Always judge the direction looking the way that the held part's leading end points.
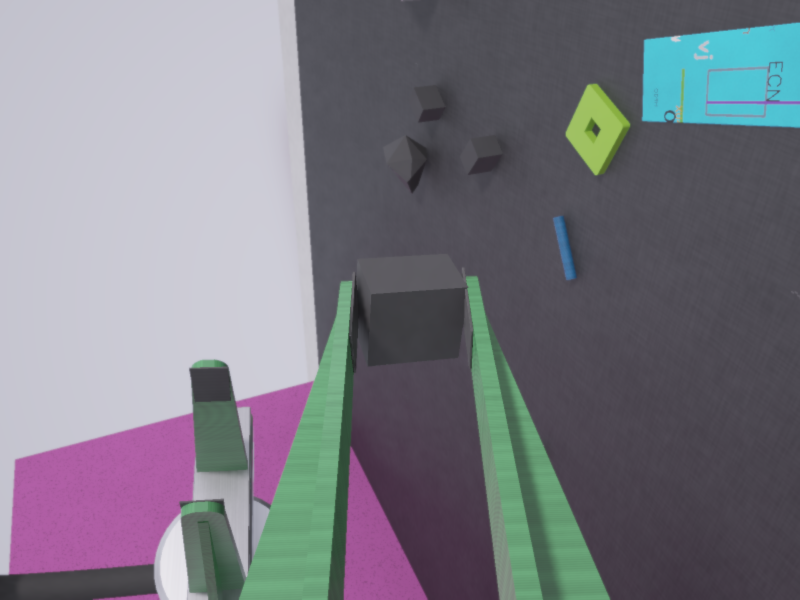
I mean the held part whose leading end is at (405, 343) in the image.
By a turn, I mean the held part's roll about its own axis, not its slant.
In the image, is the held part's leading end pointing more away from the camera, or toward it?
Away
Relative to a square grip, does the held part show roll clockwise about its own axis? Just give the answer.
No
